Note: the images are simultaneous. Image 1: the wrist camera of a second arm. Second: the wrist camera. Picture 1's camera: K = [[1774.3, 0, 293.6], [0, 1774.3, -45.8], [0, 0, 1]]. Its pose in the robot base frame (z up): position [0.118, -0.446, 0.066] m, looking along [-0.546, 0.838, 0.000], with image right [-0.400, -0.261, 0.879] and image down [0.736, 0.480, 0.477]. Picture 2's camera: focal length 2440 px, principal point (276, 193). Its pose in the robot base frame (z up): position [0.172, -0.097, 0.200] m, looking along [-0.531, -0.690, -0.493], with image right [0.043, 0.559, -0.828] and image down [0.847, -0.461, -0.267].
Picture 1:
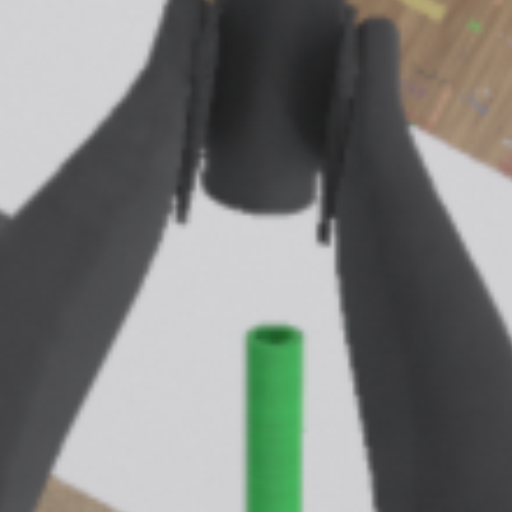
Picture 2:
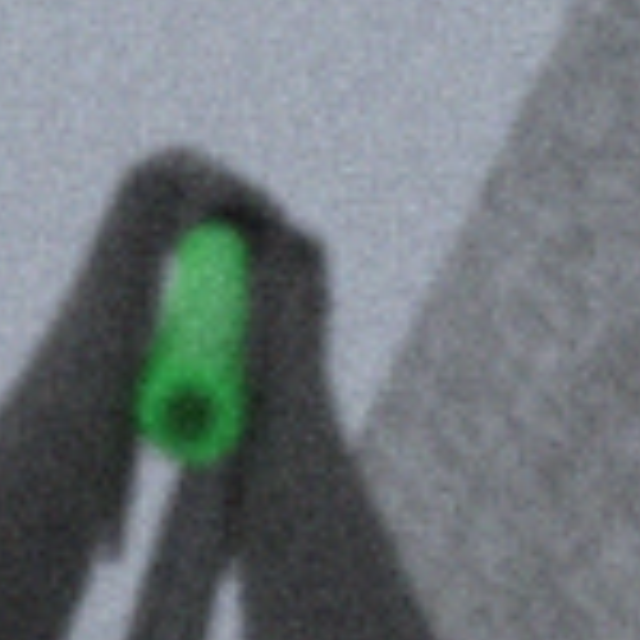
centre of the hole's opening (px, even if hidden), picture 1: (257, 192)
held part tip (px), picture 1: (274, 335)
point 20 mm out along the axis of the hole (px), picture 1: (232, 366)
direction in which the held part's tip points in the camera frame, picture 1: [0.00, -0.97, -0.23]
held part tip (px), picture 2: (212, 258)
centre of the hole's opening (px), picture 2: (235, 238)
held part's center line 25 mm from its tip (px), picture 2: (208, 286)
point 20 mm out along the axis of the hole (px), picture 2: (263, 261)
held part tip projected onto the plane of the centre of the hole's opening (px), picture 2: (194, 242)
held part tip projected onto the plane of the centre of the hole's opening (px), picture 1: (293, 206)
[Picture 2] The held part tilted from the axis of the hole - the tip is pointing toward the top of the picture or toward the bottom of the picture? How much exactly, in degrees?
down, 1.0 degrees
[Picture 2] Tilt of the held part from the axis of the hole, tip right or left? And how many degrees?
right, 8.2 degrees
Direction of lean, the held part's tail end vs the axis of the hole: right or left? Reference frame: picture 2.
left
